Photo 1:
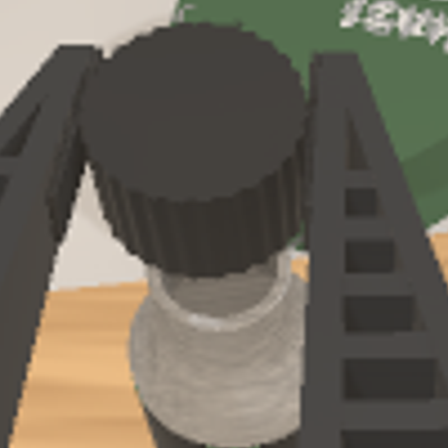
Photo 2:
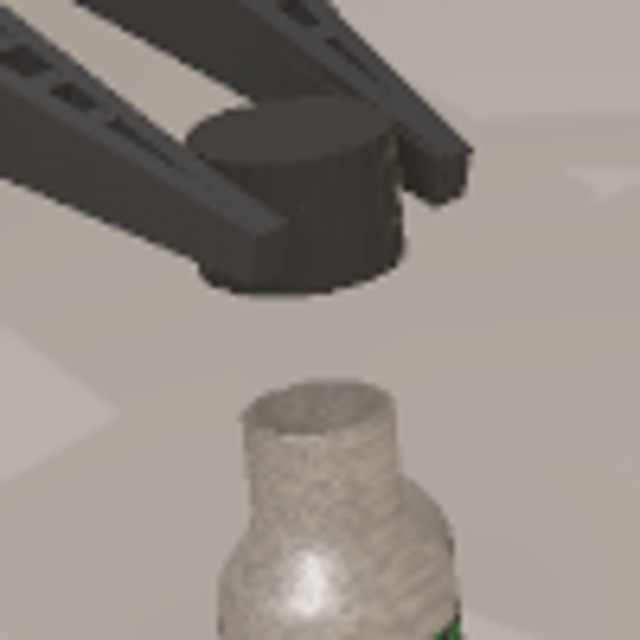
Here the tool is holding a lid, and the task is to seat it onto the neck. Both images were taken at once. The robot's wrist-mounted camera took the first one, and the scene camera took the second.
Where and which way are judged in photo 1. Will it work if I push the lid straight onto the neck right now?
Yes. It's lined up and straight, so push it straight on.
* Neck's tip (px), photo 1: [218, 266]
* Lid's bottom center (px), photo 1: [205, 189]
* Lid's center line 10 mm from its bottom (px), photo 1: [196, 130]
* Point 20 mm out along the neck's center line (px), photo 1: [201, 163]
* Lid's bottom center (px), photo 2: [301, 261]
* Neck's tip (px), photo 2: [317, 407]
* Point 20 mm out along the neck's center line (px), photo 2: [297, 218]
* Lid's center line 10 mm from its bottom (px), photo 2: [292, 165]
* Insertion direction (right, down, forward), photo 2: [0.10, 0.91, 0.40]
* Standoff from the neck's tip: 16 mm
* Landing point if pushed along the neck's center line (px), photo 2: [317, 407]
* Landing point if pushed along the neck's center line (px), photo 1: [218, 266]
